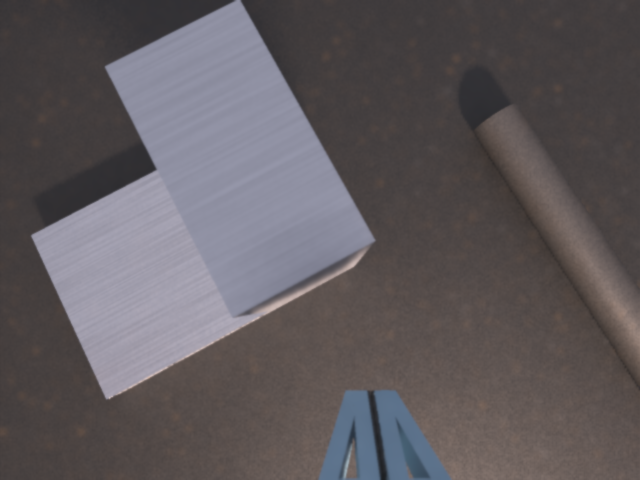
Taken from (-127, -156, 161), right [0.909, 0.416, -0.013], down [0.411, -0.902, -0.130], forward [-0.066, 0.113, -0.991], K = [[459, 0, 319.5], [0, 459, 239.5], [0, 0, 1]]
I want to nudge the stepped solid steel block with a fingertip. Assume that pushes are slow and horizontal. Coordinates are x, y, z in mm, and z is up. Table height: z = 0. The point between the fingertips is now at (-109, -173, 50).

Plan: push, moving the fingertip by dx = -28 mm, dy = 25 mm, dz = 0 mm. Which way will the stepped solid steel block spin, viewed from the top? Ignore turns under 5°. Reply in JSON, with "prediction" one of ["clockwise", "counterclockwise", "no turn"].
{"prediction": "counterclockwise"}

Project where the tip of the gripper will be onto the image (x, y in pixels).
(306, 252)

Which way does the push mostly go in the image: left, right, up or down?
up

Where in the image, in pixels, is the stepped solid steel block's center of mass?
(232, 213)

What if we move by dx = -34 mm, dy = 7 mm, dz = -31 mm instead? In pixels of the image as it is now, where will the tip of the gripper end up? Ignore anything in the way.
(266, 306)

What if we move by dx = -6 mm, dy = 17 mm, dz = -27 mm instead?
(366, 316)
